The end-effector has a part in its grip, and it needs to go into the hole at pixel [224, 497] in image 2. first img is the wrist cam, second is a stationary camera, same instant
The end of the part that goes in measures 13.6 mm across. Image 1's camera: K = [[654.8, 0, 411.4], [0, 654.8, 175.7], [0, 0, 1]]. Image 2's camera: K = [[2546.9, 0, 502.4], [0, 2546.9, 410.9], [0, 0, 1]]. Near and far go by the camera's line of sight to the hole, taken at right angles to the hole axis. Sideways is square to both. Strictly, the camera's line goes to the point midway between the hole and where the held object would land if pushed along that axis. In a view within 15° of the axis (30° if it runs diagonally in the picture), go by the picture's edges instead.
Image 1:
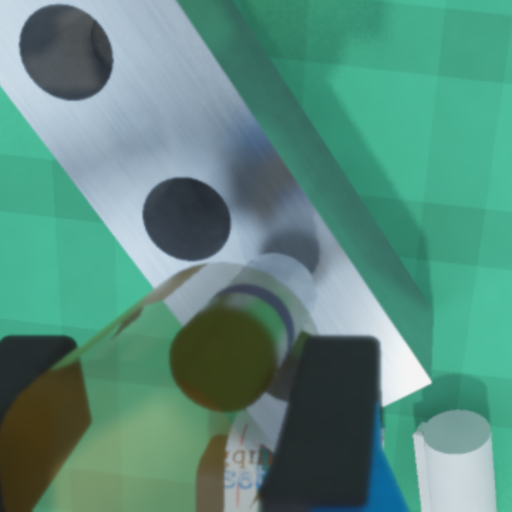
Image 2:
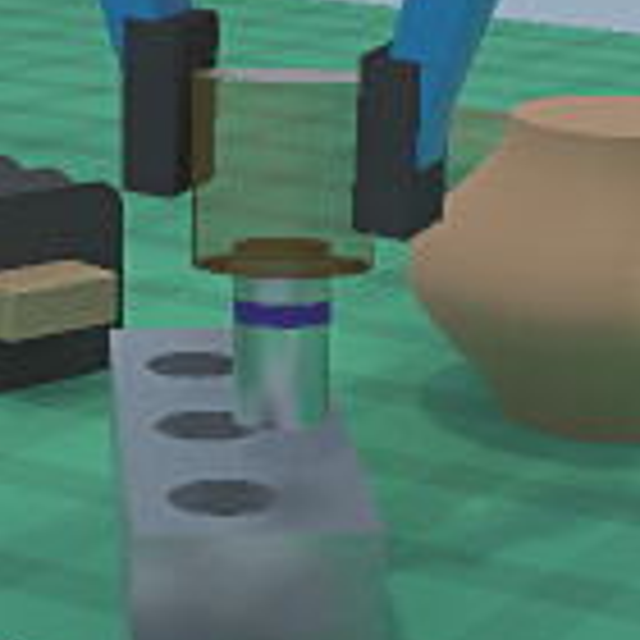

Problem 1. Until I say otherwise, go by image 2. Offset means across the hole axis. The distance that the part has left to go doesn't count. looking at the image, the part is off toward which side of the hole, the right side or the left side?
the right side
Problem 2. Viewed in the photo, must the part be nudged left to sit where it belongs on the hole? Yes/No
Yes
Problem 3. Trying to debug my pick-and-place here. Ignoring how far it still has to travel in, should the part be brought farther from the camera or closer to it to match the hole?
Closer
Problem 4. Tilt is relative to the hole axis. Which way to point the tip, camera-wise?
Away from the camera.
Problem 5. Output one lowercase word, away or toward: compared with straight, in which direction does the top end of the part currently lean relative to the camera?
away
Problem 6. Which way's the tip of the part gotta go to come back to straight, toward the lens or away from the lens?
Away
